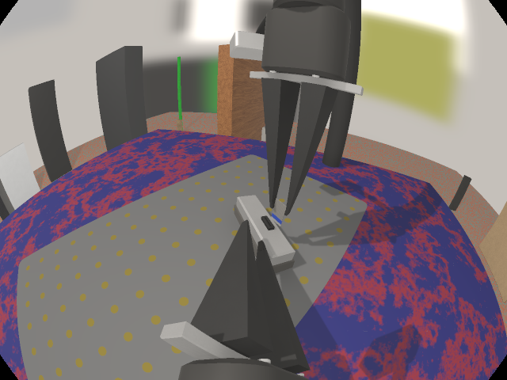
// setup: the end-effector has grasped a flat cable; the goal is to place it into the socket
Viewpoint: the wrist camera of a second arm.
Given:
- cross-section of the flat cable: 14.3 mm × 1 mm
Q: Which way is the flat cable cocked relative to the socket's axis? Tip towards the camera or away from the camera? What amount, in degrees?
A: 15 deg away
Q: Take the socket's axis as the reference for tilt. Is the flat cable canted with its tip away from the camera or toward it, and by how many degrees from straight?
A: Tip away from the camera, 15°
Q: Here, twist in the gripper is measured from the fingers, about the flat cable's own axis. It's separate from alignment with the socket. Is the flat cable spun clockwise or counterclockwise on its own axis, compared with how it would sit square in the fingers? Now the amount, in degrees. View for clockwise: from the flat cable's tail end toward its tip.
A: Hard to tell from this view: somewhere between 22 deg clockwise and 7 deg counterclockwise. A closer look or another angle would help.
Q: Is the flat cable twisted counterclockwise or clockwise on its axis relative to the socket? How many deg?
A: Can't tell exactly from this view: somewhere between 10 deg counterclockwise and 39 deg counterclockwise. A closer look or another angle would help.
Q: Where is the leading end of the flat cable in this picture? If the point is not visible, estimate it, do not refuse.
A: (275, 222)
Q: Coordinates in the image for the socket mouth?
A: (267, 221)
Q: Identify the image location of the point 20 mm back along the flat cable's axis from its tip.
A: (278, 210)
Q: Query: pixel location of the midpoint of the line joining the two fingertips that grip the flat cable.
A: (279, 210)
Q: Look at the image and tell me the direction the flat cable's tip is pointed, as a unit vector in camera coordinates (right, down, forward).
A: [-0.07, 0.70, 0.71]
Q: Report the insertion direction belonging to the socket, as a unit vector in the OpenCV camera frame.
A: [-0.13, 0.85, 0.51]
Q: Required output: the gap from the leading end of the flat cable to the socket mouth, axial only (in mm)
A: 2
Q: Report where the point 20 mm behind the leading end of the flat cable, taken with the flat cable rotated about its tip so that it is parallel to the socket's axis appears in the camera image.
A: (279, 207)
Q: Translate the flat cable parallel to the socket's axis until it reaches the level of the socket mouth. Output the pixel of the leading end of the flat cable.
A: (275, 223)
